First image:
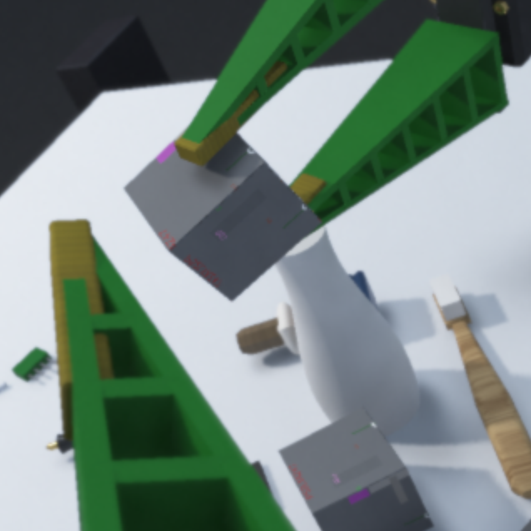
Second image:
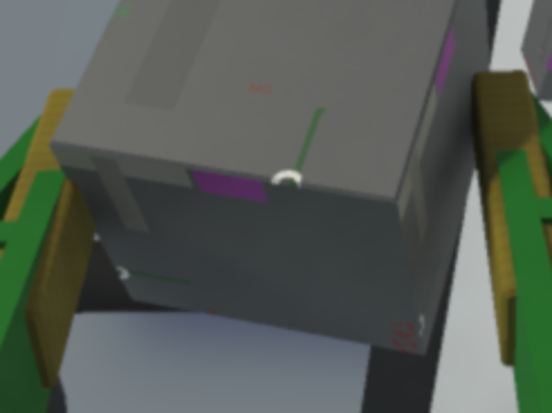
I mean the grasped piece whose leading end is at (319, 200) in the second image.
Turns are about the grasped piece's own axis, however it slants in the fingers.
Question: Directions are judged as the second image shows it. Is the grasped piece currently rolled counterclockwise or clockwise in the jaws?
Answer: Clockwise

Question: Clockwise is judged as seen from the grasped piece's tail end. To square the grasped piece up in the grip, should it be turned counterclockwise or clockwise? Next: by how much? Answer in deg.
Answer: Counterclockwise, 16.7°

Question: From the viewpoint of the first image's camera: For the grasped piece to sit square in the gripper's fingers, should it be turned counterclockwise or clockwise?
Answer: Clockwise
